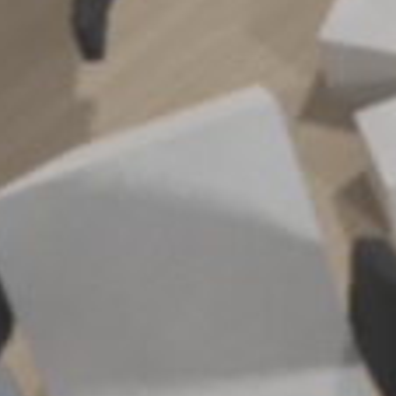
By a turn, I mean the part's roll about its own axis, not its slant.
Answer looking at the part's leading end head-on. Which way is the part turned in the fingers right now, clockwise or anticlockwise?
clockwise
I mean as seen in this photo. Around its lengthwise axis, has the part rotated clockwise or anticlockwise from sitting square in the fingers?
anticlockwise
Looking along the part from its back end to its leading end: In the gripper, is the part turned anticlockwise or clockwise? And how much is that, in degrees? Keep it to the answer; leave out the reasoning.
19.0° anticlockwise
